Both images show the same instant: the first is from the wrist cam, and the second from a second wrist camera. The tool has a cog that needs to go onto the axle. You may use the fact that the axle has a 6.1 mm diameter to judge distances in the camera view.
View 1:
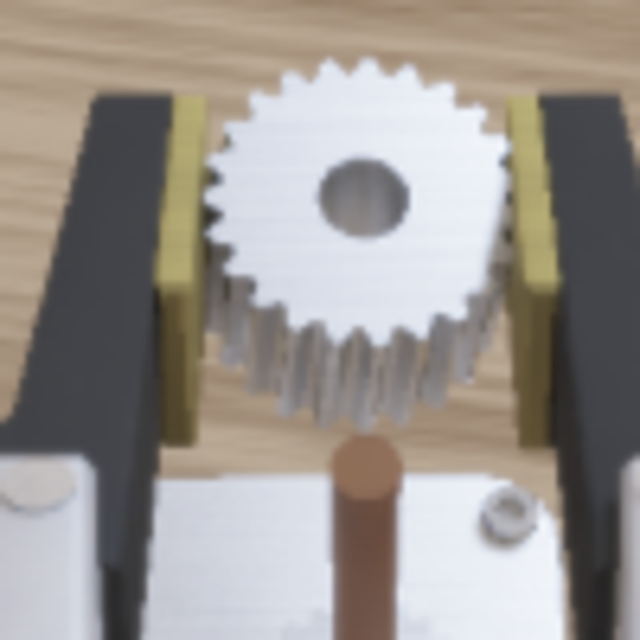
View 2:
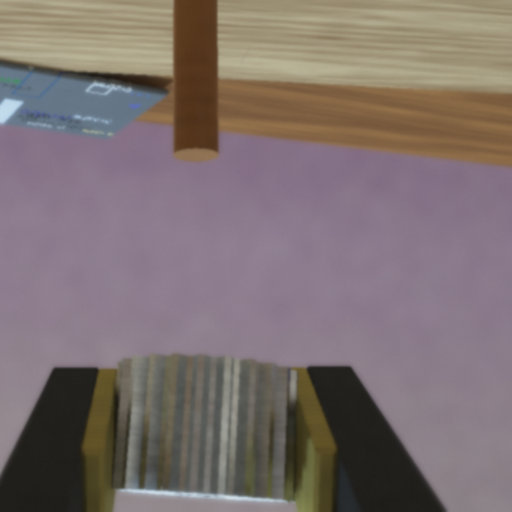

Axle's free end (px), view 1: (366, 466)
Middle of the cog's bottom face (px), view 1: (349, 292)
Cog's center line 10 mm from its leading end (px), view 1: (358, 231)
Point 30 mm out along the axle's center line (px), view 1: (368, 285)
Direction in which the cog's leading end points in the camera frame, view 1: [-0.04, 0.53, 0.85]
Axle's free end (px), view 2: (195, 155)
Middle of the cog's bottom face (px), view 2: (207, 369)
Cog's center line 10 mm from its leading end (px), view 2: (203, 451)
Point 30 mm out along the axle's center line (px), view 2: (196, 387)
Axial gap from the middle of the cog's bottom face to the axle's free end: 27.7 mm
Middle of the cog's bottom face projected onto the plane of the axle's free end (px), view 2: (206, 156)
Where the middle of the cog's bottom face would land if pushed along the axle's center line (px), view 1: (349, 458)
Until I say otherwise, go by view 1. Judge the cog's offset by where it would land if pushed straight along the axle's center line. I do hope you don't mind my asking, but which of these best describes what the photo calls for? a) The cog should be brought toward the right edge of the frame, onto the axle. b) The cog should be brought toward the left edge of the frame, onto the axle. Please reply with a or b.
a
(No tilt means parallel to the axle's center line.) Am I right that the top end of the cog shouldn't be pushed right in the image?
Yes
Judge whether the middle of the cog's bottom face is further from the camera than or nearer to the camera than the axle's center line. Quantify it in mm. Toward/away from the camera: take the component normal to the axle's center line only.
0.7 mm further
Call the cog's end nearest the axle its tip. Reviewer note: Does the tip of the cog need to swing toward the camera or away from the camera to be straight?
The tip needs to swing 4° toward the camera.
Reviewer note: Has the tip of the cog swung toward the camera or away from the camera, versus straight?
The tip has swung 4° away from the camera.
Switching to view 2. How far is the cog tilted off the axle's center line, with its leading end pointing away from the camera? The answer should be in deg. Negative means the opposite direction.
4
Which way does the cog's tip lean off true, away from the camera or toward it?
Away
